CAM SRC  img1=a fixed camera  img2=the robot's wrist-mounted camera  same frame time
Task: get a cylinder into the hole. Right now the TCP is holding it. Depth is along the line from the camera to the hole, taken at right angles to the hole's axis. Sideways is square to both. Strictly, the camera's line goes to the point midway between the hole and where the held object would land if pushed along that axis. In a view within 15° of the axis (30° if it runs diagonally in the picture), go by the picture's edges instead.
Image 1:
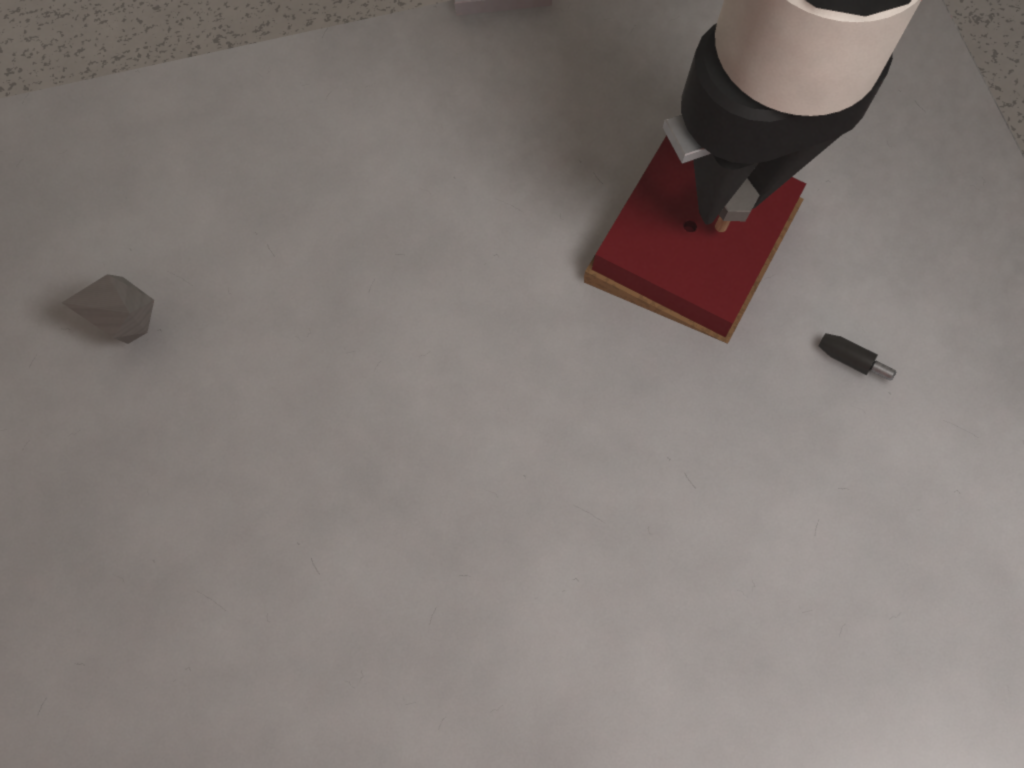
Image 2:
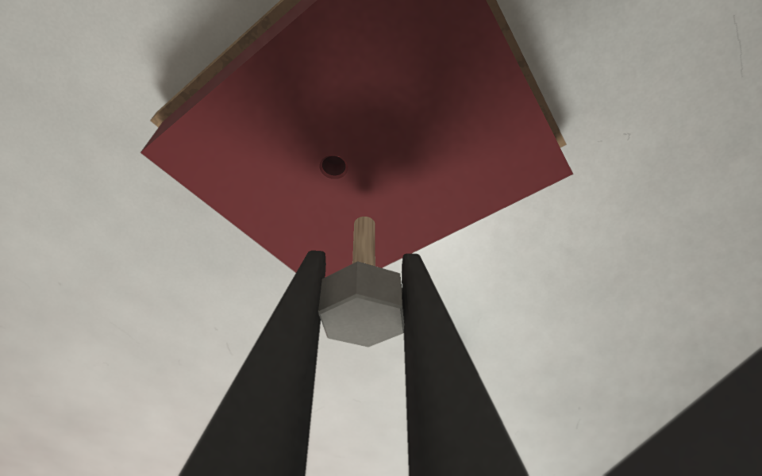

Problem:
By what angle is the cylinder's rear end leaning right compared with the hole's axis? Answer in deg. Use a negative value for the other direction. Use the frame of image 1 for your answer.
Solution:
2

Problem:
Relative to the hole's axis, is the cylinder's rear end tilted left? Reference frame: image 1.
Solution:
no
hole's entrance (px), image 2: [333, 167]
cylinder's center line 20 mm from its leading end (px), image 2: [363, 284]
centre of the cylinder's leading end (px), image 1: [720, 226]
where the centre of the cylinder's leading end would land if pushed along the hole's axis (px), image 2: [365, 199]
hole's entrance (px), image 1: [690, 225]
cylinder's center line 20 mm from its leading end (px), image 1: [731, 205]
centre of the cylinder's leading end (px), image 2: [364, 224]
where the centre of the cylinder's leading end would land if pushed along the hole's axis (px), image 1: [716, 237]

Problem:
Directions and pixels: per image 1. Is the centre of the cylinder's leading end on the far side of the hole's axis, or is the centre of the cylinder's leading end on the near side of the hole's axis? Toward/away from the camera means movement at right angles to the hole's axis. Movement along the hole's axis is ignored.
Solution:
near side

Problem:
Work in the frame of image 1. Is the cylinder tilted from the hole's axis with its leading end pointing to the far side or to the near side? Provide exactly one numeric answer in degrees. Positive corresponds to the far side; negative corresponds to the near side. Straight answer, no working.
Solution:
1
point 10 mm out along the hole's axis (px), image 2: [330, 190]
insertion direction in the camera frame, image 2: [-0.01, -0.69, 0.72]
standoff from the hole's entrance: 1.0 cm
